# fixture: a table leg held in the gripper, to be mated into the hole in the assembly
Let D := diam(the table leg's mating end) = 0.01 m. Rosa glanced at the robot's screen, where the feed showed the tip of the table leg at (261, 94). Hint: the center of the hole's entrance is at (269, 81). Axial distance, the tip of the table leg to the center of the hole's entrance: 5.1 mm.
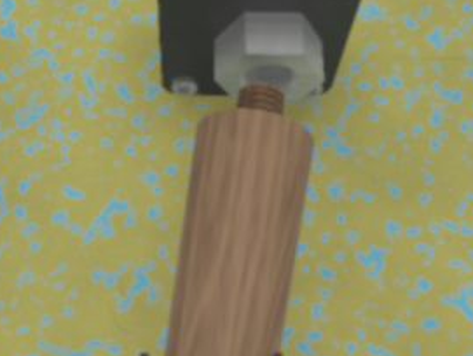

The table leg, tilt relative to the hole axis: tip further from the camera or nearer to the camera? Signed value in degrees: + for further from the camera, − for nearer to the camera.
-1

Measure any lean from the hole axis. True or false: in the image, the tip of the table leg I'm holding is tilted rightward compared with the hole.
True

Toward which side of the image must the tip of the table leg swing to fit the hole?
Left

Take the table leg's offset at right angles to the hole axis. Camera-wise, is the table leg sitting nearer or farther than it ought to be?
nearer

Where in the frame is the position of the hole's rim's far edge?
(269, 94)

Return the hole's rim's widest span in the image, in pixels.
50 px

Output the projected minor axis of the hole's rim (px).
26 px

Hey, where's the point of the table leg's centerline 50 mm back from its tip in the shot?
(225, 328)

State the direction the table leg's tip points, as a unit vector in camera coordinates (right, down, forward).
[0.16, -0.94, 0.31]

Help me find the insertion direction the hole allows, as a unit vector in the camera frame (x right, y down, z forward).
[-0.01, -0.94, 0.34]

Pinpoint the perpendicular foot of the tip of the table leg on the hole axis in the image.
(270, 102)

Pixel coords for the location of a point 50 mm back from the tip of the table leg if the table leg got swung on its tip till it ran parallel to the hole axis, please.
(268, 329)

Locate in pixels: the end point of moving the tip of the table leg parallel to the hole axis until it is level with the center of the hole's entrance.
(261, 72)
